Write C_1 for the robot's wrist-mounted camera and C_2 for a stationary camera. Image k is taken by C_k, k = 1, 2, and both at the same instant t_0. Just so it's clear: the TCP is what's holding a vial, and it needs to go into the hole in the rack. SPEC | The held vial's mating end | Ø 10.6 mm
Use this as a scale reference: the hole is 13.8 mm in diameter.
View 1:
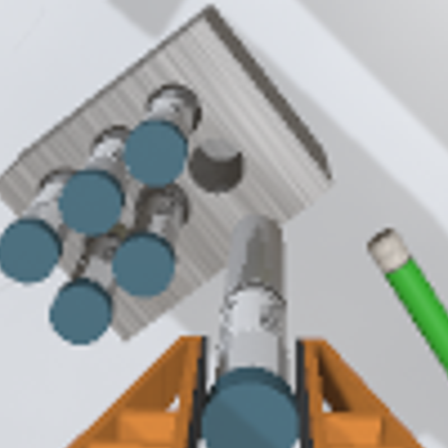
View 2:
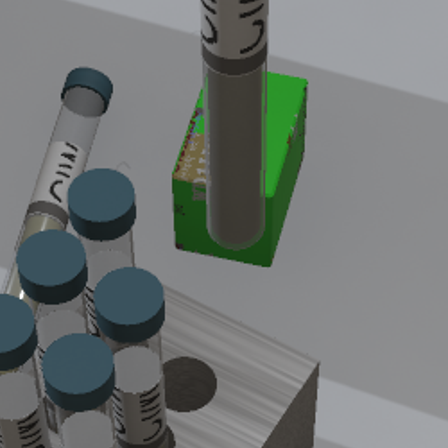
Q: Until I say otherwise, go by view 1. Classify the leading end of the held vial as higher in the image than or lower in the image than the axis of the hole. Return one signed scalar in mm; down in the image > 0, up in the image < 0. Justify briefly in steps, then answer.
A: Tip at (257, 238), hole at (216, 166)
Gap along the axis ≈ 53.6 mm
Pushed straight in, it lands at (258, 181)
Its miss has a component of 15.6 px down in the image
Scale that way ≈ 4.0 px/mm
Offset = 15.6 / 4.0 = 3.9 mm
Final answer: +3.9
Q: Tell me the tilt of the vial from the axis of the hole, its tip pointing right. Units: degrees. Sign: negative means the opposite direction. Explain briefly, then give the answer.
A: Tip at (257, 238)
50 mm back along its center line: (254, 316)
If it were straight, that would be at (256, 316)
The difference has a component of 1.9 px left
At about 6.03 px/mm, that's 1.9 / 6.03 = 0.3 mm
Its rear end leans asin(0.3 / 50) = 0° that way
Final answer: 0
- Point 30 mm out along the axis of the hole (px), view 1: (211, 194)
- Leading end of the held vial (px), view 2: (236, 228)
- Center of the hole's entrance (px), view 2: (184, 384)
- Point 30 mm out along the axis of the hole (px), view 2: (180, 302)
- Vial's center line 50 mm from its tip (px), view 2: (234, 40)
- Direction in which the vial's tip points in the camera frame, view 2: [0.01, 0.53, 0.85]
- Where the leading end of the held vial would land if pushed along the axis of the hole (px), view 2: (235, 383)
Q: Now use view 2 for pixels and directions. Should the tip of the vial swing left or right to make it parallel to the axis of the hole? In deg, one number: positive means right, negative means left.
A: 0
